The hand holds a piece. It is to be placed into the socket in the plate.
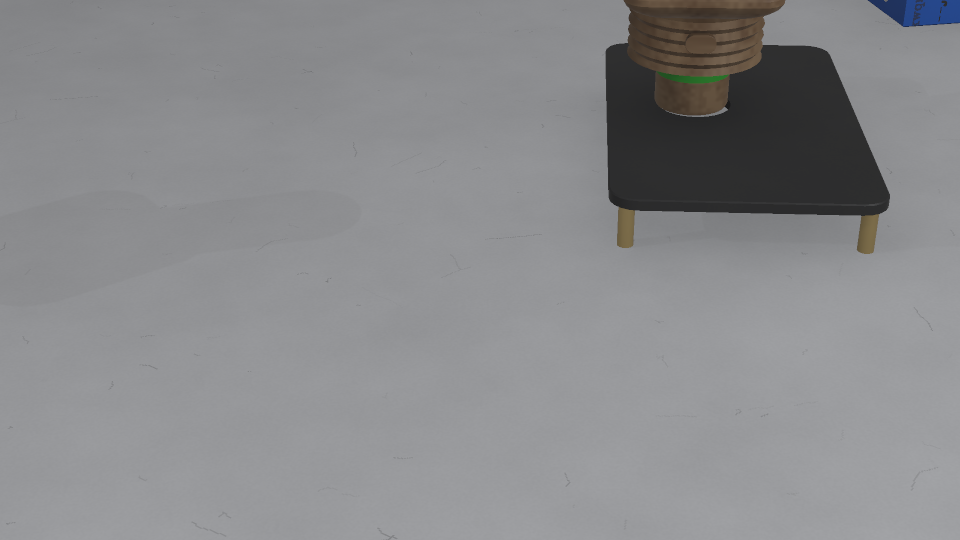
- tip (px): (690,102)
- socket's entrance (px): (693,102)
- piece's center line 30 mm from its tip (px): (696,16)
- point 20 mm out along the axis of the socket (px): (697,46)
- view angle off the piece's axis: 68°
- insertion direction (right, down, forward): [0.01, 0.87, 0.49]
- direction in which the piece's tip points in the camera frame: [0.01, 0.87, 0.49]
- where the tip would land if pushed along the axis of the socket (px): (690,106)
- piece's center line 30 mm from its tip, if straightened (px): (696,16)
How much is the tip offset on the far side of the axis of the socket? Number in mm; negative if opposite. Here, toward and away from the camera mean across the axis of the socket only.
-4
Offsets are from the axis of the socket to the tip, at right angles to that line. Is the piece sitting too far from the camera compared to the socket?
No
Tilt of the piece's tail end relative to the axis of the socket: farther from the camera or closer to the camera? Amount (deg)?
0°
